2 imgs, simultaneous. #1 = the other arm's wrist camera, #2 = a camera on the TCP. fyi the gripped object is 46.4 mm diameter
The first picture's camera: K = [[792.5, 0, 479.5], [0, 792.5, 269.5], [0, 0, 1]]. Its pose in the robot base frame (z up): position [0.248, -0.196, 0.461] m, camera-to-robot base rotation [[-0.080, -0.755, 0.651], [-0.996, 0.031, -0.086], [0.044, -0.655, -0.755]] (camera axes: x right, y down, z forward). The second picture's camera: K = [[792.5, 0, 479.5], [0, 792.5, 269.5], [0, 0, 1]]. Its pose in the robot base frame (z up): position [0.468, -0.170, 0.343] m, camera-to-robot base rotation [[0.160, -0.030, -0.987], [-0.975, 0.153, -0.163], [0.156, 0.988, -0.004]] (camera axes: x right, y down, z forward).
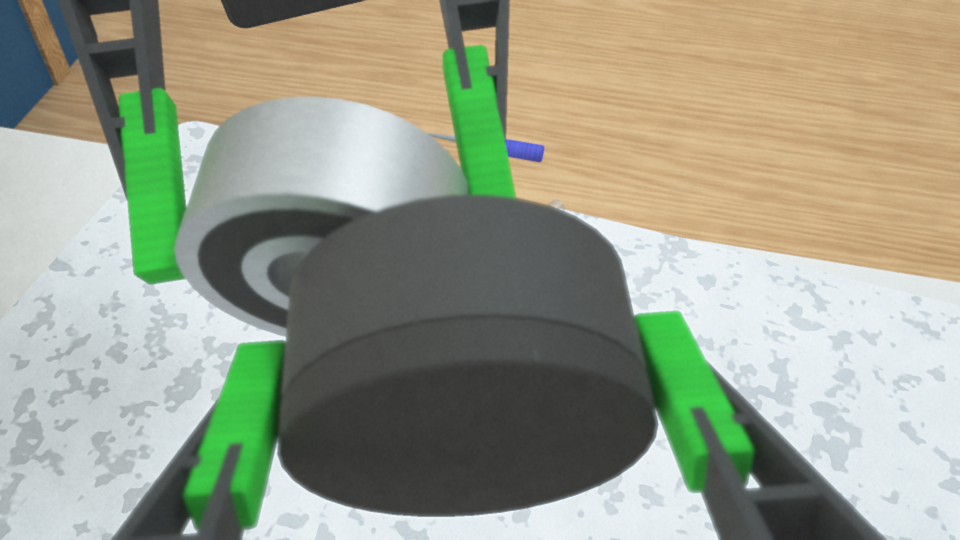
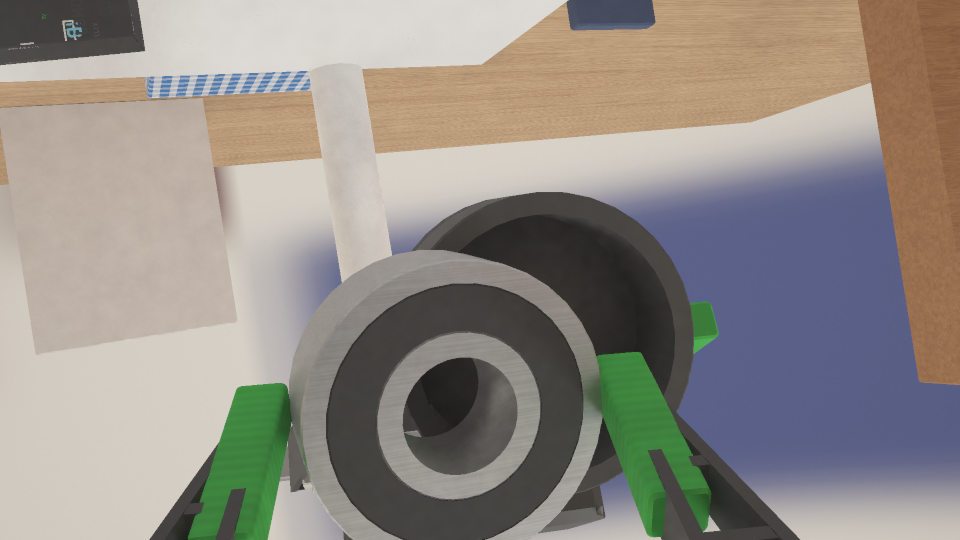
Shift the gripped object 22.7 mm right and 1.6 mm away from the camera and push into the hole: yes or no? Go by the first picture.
No. Tilt the gripped object's back end 8° left and 4° away from the camera, pivoting on its leading end. Then make that move, and push it straight in.
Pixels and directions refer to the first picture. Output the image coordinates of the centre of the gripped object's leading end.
(321, 281)
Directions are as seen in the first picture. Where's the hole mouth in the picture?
(459, 302)
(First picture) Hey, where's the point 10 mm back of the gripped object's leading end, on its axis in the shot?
(331, 231)
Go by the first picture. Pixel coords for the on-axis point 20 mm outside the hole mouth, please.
(452, 210)
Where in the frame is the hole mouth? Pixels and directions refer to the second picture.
(549, 347)
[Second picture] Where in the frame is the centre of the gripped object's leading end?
(428, 386)
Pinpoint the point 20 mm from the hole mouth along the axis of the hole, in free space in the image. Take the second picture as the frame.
(583, 367)
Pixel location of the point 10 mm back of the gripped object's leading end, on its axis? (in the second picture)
(444, 401)
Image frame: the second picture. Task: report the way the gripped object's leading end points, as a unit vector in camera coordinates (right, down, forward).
[-0.31, -0.09, 0.95]
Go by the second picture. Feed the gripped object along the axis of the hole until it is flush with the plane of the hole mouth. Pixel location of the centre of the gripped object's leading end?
(426, 382)
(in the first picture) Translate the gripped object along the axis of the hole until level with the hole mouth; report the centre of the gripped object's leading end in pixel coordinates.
(320, 299)
